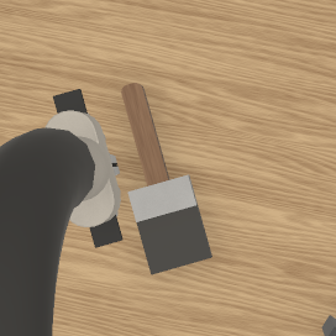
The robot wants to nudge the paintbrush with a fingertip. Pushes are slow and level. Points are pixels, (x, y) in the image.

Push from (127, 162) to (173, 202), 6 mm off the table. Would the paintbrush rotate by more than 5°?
No.
